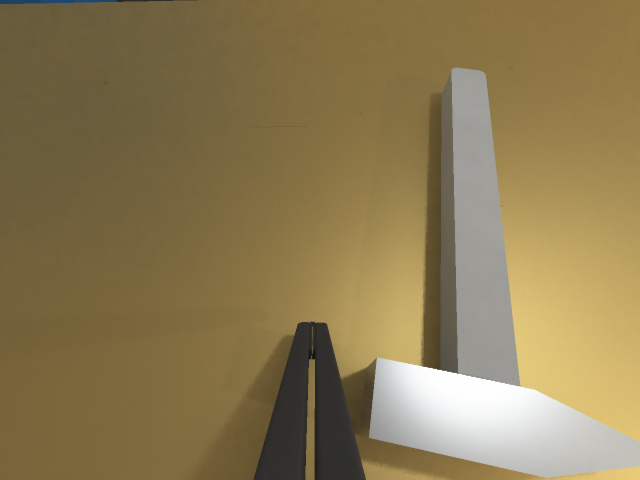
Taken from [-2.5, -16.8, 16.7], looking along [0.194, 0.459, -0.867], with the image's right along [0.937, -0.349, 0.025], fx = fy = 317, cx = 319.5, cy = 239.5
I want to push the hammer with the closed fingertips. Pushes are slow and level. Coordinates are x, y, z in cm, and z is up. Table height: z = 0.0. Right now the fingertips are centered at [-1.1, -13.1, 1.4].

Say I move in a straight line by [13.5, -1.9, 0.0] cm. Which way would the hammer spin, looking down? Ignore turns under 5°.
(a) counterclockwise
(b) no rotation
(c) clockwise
c

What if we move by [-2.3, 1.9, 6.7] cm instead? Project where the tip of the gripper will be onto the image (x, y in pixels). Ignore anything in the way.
[222, 237]

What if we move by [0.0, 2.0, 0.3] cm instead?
[299, 287]
